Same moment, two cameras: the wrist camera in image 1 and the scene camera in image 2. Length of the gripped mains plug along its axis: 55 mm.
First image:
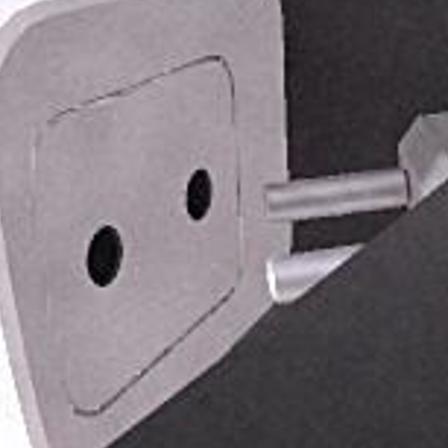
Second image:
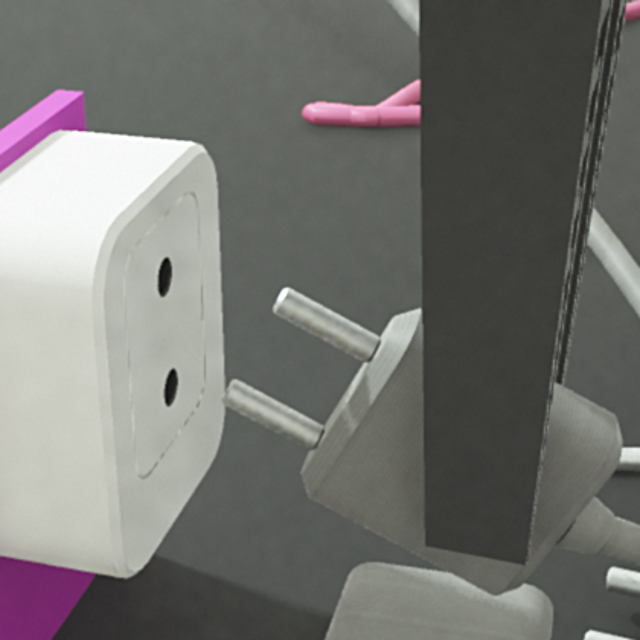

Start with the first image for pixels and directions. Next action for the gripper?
Tilt the gripped mains plug's rear end 16.5° down in the image and 22.7° toward the camera, pivoting on its leading end. Turn it 2.0° clockwise, as seen from its rear end. Then guide it straight in.
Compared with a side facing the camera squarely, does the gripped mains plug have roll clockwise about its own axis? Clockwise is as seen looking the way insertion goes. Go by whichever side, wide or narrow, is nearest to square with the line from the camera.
No
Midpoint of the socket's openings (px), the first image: (155, 223)
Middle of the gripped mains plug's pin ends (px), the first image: (267, 239)
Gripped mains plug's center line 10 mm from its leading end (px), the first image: (363, 226)
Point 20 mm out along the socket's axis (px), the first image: (325, 252)
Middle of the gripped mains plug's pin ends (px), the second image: (251, 345)
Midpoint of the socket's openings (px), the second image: (168, 333)
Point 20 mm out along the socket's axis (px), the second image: (292, 349)
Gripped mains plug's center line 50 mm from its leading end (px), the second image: (539, 500)
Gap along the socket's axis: 1.34 cm
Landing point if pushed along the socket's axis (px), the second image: (168, 334)
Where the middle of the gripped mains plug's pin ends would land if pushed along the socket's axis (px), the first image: (157, 219)
